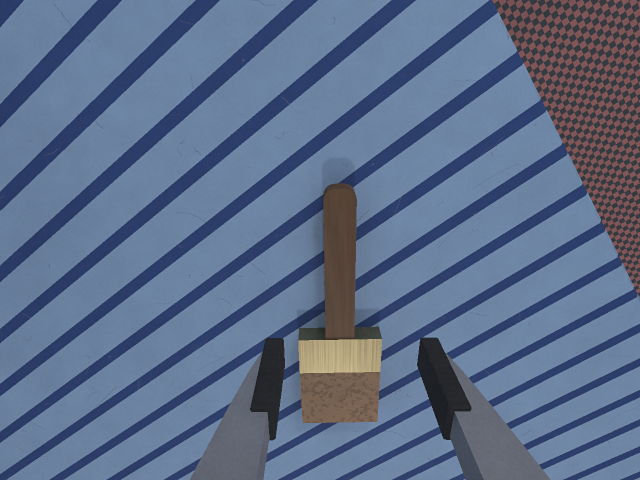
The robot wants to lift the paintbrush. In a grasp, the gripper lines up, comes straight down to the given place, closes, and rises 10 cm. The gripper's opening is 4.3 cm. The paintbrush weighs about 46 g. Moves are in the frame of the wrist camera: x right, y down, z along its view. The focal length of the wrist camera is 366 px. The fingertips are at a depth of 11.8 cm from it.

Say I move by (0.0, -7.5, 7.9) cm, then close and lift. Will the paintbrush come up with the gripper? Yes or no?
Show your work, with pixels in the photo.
Open fingertips: (298, 167) and (378, 167)
Their height above the table: 0.5 cm
Way in: clear.
Between the pads: nothing. They close 0.5 cm to the side of it.
Answer: No

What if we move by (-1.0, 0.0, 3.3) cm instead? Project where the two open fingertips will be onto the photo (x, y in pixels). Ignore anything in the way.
(268, 326) and (372, 326)

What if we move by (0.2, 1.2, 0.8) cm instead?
(293, 380) and (418, 380)

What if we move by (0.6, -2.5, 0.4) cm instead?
(305, 272) and (433, 272)

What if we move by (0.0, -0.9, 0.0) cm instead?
(284, 322) and (418, 322)

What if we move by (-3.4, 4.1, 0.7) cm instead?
(187, 465) and (312, 464)

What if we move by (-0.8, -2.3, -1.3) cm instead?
(250, 286) and (401, 286)
